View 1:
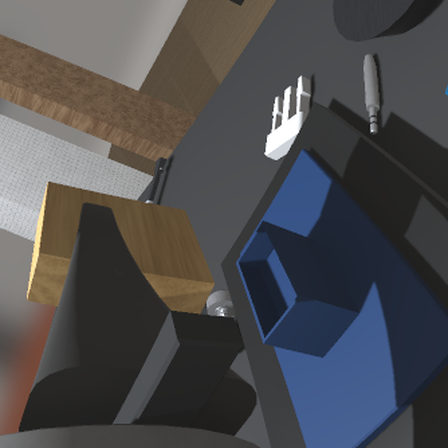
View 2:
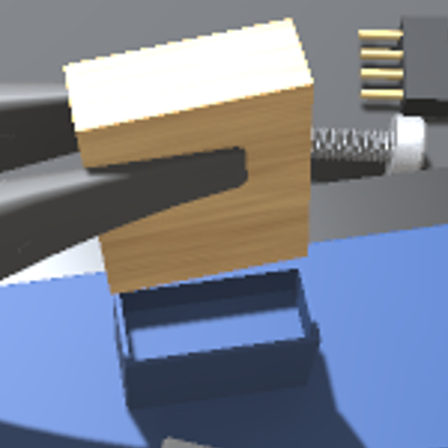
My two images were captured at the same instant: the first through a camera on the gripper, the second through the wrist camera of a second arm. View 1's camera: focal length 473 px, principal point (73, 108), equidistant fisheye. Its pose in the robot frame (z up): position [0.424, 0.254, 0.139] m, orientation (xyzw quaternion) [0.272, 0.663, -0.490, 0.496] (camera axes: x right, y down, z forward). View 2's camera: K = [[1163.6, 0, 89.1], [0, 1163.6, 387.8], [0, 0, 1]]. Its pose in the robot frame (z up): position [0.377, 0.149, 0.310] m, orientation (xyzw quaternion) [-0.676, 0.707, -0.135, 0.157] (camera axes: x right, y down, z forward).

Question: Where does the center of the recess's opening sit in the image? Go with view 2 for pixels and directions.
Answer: (215, 313)

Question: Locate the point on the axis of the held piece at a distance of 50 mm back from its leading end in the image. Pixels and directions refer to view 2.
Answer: (186, 85)

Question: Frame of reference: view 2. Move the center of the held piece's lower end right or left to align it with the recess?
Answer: Right

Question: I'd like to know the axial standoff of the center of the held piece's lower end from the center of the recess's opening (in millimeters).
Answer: 32.1 mm

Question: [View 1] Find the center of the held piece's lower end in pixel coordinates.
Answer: (189, 264)

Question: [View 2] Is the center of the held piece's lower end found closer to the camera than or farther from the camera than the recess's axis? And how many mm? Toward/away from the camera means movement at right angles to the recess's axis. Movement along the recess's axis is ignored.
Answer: Farther, 0.5 mm

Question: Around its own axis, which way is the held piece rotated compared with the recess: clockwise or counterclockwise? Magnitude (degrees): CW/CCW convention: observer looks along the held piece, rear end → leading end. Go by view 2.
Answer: Counterclockwise, 1 deg

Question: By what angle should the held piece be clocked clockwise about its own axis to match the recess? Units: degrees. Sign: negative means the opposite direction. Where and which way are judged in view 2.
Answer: 1

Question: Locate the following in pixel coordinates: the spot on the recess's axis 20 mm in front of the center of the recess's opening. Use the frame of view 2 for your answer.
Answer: (220, 275)

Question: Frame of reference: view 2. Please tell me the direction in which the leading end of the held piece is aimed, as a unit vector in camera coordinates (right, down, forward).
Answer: [0.14, 0.51, 0.85]

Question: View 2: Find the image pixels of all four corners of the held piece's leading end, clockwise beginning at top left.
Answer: (99, 234), (289, 196), (308, 256), (110, 295)

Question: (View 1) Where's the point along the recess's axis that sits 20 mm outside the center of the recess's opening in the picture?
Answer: (219, 262)

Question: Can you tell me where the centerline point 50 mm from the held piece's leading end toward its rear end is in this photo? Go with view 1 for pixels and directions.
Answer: (47, 237)

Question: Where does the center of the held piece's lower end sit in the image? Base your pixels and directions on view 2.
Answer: (201, 245)

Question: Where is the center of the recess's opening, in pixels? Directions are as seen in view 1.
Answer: (264, 277)

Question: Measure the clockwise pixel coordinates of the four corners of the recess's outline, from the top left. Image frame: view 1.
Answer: (262, 224), (297, 296), (264, 338), (238, 262)

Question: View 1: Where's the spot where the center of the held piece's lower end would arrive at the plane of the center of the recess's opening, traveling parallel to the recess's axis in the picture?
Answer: (264, 288)

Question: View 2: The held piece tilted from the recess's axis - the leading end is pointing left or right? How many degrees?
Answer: Right, 7 deg

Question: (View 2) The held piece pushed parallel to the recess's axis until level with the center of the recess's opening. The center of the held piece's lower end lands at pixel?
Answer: (195, 310)

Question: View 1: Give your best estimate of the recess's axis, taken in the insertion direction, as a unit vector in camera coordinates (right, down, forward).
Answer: [0.92, 0.38, 0.03]

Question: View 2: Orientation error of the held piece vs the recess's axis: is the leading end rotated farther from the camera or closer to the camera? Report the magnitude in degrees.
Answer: Closer, 6 deg
